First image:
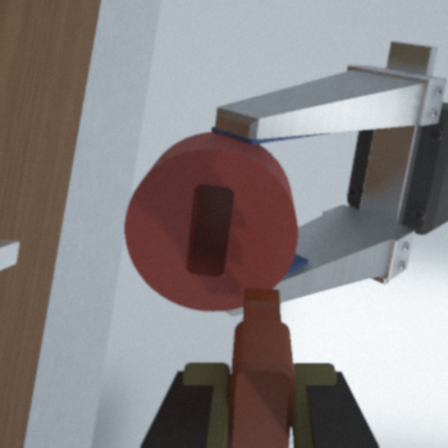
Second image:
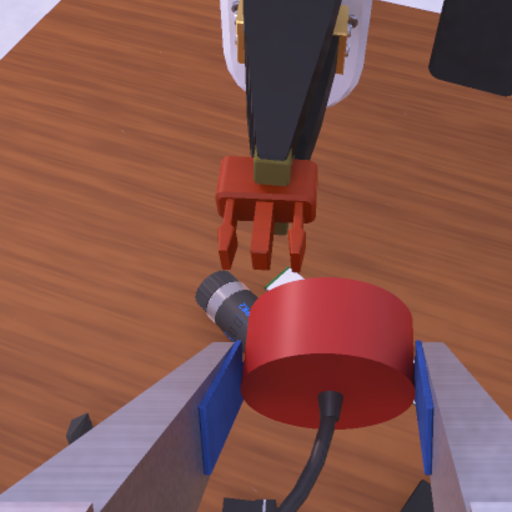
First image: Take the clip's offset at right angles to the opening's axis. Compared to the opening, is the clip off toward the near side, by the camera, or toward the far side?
Toward the far side, 18.1 mm.
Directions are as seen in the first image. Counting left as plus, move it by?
14.0 mm
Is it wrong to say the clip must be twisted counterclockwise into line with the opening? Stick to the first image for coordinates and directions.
Yes
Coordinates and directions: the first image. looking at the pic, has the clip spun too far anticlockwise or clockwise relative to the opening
anticlockwise
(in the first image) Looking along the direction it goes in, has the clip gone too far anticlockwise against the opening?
Yes
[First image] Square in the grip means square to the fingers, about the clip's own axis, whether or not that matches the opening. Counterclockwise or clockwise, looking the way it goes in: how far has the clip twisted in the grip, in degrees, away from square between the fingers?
clockwise, 3 degrees
